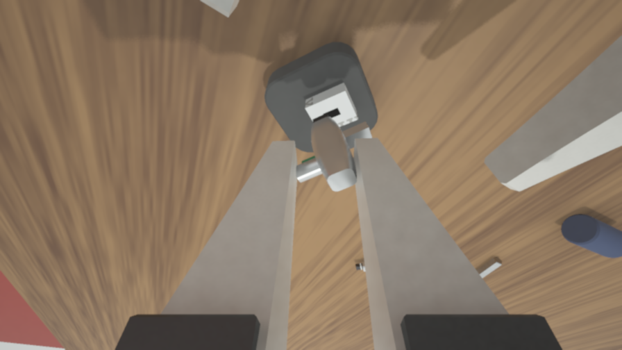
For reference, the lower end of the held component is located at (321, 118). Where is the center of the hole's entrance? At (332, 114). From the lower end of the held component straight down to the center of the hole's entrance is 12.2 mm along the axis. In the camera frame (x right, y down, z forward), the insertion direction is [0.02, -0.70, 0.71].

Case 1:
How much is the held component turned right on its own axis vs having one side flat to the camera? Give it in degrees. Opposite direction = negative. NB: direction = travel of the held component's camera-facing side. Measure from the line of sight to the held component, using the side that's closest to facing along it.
-5
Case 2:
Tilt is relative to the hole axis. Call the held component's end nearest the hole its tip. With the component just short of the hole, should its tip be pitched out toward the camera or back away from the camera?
Out toward the camera
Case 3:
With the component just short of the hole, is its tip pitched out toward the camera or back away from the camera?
Back away from the camera
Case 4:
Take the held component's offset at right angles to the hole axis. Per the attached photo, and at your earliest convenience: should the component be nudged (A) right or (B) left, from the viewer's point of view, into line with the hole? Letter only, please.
A
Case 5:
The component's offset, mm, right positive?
-4 mm
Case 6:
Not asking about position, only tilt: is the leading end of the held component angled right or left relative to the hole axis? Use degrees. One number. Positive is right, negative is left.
-10
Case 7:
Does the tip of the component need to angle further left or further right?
Further right
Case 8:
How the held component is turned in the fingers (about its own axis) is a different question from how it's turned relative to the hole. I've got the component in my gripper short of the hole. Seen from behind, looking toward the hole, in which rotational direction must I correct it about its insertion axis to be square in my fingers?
Clockwise
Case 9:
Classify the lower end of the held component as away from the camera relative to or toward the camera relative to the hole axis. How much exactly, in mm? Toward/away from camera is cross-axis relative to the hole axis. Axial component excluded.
toward, 6 mm
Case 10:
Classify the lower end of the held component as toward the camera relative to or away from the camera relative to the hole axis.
toward
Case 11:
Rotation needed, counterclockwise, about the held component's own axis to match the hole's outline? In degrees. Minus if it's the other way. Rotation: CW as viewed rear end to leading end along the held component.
4
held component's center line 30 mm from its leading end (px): (340, 176)
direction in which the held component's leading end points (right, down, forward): [-0.15, -0.65, 0.75]
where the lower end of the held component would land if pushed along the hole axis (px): (320, 100)
